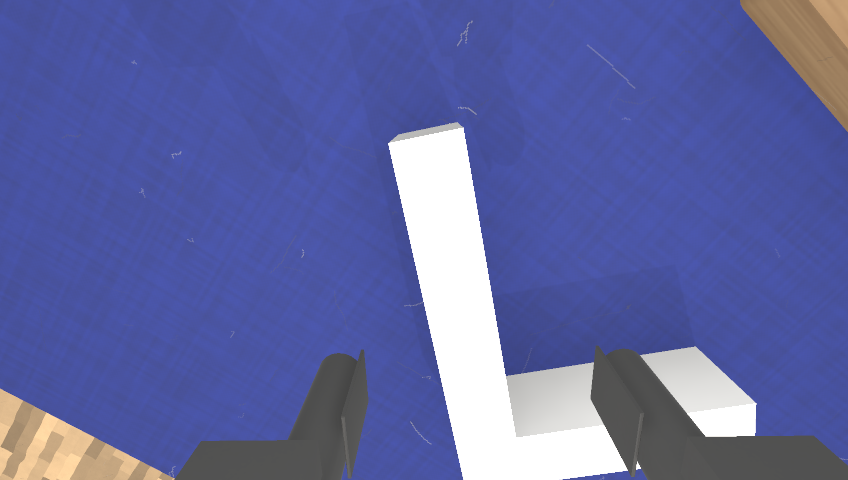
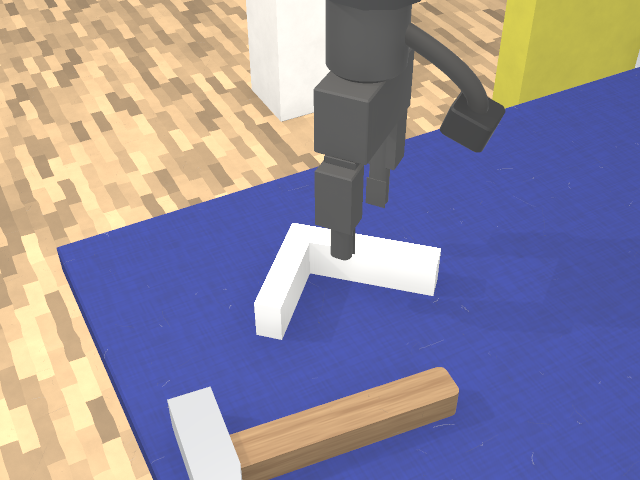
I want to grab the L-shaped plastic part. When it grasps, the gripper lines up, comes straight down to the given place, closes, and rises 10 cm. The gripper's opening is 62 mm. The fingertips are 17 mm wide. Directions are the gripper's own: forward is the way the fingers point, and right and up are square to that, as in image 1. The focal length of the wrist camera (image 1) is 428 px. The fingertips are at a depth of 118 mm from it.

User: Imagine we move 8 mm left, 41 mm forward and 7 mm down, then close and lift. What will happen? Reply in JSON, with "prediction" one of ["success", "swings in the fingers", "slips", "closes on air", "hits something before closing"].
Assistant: {"prediction": "success"}

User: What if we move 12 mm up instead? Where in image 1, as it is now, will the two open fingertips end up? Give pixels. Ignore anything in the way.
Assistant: (363, 338) and (596, 334)

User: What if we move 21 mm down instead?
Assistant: (371, 438) and (586, 436)

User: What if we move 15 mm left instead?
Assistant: (312, 376) and (536, 373)
